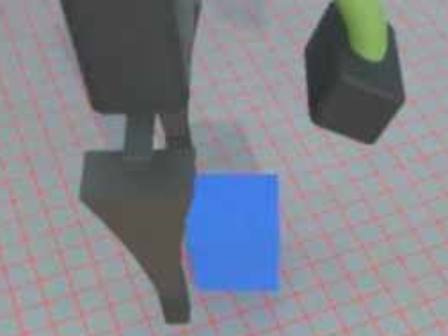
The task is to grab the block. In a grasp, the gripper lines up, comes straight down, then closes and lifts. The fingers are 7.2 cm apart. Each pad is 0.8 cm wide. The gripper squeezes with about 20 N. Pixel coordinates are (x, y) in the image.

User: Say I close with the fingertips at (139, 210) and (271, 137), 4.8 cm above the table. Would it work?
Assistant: No
